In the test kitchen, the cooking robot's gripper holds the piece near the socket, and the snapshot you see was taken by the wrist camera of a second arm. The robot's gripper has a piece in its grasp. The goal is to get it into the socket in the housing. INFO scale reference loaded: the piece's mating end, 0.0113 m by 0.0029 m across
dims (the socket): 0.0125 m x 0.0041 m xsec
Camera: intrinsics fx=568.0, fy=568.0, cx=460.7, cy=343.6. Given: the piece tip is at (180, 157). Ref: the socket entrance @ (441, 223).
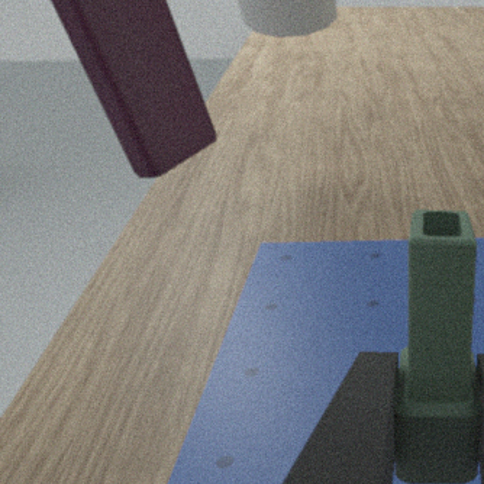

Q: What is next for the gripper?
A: Tilt the piece's tail end 12 degrees right and 12 degrees away from the camera, pivoting on its tip. Turn it 18 degrees counterclockwise, as seen from its tail end. Shift the piece 26.9 mm right and 8.1 mm towards the camera. Then guide it straight in.
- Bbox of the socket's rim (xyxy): [422, 211, 463, 237]
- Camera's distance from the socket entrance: 6.3 cm
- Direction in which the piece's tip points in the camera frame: [0.11, 0.77, 0.62]
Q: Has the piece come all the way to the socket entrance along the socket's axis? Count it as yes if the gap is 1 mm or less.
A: No
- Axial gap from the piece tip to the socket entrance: 5.6 mm
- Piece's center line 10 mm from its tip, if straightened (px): (163, 52)
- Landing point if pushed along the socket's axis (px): (188, 210)
